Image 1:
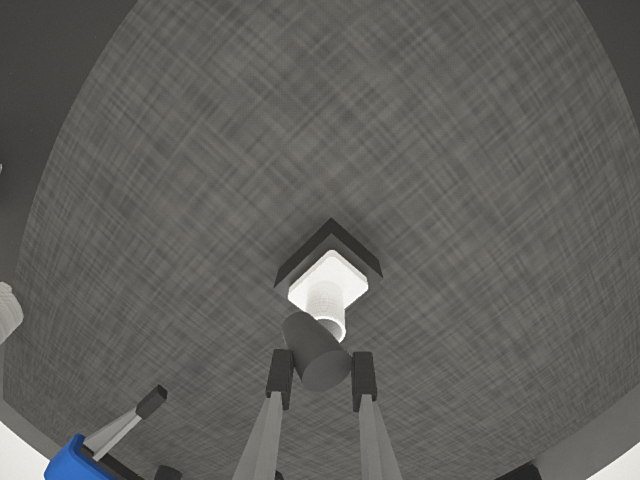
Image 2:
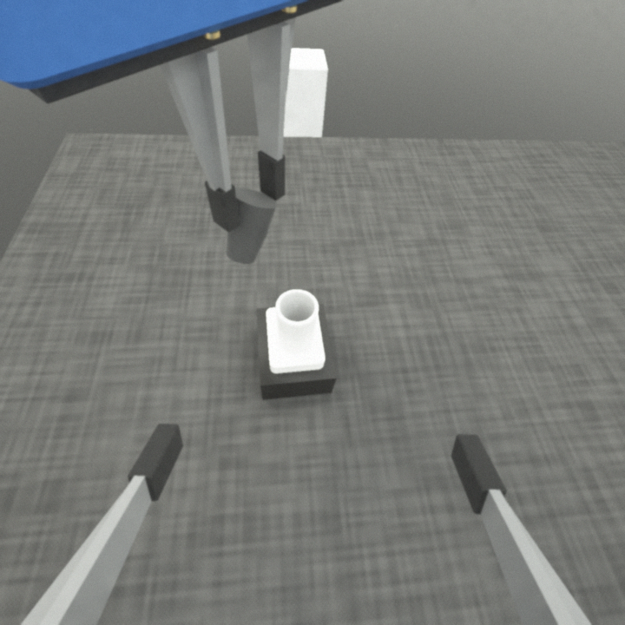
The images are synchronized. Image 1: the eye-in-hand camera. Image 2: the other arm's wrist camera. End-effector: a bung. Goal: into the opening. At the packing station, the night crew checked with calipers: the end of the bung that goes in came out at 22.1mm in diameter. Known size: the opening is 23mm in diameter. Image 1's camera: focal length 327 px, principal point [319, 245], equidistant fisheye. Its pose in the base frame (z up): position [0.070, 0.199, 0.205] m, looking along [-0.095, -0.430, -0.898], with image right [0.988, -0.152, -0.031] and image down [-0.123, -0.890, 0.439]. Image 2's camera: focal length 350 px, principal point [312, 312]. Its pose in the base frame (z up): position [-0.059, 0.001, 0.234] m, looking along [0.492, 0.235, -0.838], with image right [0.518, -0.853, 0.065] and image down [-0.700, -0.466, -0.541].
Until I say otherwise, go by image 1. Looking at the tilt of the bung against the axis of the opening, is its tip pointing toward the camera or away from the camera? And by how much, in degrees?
Away, 4°

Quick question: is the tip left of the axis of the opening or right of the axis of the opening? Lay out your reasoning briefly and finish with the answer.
Tip at [297, 325], opening at [324, 332]
Gap along the axis ≈ 32.5 mm
Pushed straight in, it lands at [302, 289]
Its miss has a component of 24.7 px left
Scale that way ≈ 1.67 px/mm
Offset = 24.7 / 1.67 = 14.8 mm
=> Left

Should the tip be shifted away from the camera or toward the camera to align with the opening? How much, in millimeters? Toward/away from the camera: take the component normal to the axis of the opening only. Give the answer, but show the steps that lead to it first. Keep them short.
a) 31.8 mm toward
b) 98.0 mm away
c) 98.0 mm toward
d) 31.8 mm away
Image 1: tip at [297, 325], opening at [324, 332]
Image 2: tip at [240, 255], opening at [297, 306]
Let g be the gap along the axis, d the offset away from image 1's camera, and s the offset to the right in image 1
s ≈ -14.8 mm
In image 1 it looks -2.9 mm out along the axis: 0.66 g + 0.75 d + 0.04 s = -2.9
In image 2 it looks 27.0 mm out along the axis: 0.56 g - 0.56 d + 0.61 s = 27.0
Solving: g = 32.6 mm, d = -31.8 mm
=> d

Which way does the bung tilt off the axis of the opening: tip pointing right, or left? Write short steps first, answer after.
Tip at [297, 325]
30 mm back along its center line: [323, 365]
If it were straight, that would be at [291, 370]
The difference has a component of 31.4 px right
At about 2.37 px/mm, that's 31.4 / 2.37 = 13.2 mm
Its rear end leans asin(13.2 / 30) = 26° that way, so its tip points left
=> Left
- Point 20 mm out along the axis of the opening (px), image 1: [323, 355]
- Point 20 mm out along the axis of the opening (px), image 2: [298, 287]
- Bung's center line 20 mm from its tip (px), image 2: [248, 223]
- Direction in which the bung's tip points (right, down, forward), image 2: [-0.32, 0.78, 0.54]
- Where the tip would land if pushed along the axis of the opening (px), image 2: [246, 290]

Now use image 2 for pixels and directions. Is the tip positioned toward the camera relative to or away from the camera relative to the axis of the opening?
Away

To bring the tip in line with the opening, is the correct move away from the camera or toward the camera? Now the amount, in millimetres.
Toward, 14.9 mm
